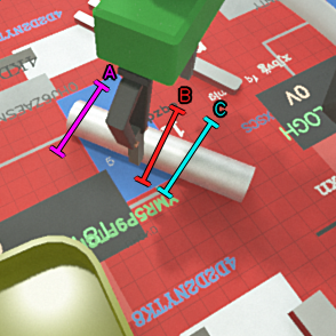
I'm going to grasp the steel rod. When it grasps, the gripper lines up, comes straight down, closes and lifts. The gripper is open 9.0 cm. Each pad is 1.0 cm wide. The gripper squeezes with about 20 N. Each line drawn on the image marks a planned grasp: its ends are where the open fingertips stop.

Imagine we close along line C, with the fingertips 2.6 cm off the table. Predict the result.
It slips out of the fingers as they lift.
